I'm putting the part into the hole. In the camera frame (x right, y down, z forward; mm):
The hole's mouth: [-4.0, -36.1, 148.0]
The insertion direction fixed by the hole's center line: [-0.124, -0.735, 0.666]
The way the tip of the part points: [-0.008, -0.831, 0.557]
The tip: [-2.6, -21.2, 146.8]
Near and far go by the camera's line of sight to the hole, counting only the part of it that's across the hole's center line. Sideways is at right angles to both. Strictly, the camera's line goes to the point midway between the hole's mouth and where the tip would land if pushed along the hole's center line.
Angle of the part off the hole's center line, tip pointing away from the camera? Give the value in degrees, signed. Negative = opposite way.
-7
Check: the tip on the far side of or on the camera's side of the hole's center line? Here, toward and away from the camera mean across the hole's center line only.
Far side
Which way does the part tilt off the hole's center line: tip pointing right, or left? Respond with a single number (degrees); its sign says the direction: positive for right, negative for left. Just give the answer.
+8
